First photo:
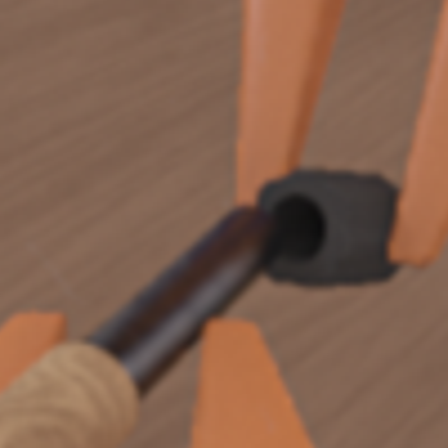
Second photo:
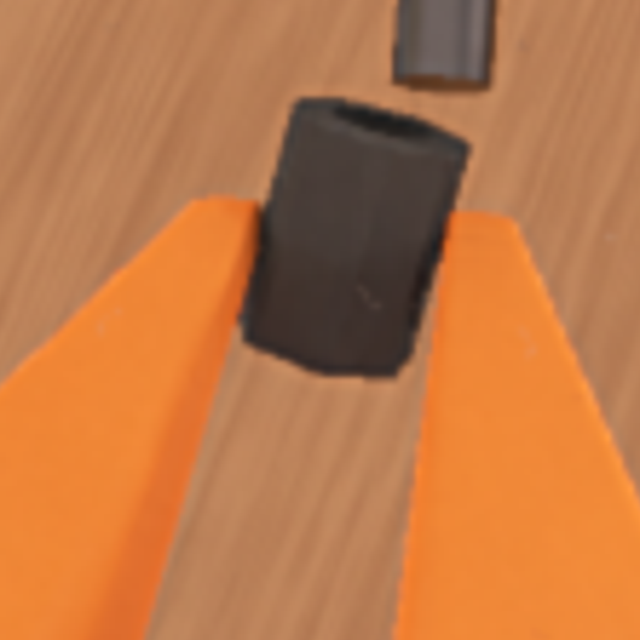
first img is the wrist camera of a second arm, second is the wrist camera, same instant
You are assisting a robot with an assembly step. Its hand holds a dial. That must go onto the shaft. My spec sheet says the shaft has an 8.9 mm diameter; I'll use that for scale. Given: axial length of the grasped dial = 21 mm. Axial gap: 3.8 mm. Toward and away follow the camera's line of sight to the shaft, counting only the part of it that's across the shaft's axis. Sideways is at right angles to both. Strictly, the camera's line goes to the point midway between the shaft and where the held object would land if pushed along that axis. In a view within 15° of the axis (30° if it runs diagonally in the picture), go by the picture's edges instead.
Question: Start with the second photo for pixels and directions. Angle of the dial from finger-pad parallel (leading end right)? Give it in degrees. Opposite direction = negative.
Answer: 12
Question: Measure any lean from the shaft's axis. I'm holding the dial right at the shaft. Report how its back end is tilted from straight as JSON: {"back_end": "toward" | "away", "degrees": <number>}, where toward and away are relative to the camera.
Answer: {"back_end": "away", "degrees": 20}
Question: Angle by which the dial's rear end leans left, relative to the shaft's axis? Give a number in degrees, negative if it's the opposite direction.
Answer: 11
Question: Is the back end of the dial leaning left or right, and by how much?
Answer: Left, 11°
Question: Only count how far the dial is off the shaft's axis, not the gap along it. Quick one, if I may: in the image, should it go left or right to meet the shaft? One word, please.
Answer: right
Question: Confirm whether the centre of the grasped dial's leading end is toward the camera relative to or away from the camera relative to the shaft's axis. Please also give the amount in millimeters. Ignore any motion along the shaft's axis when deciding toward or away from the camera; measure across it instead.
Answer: 0 mm
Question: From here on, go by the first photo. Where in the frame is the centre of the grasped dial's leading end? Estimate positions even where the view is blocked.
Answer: (296, 228)
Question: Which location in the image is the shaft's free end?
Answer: (251, 236)
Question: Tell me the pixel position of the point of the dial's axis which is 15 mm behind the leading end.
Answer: (351, 228)
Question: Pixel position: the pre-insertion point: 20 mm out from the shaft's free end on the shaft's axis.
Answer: (306, 183)
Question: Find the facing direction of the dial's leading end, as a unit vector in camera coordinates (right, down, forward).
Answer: [-0.53, -0.04, -0.85]
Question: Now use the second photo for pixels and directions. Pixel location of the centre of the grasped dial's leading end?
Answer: (384, 123)
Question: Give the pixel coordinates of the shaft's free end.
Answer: (441, 84)
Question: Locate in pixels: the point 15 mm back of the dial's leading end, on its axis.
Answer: (339, 284)
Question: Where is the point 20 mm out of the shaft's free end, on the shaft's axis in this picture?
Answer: (425, 314)
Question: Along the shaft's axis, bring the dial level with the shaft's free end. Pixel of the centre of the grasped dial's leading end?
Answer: (387, 80)
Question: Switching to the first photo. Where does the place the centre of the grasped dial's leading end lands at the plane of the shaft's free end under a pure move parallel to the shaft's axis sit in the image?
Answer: (285, 240)
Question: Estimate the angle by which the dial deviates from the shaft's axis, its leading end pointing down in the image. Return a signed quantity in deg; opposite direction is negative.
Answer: -22
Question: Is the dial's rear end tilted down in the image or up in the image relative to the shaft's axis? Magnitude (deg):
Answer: 22 degrees down
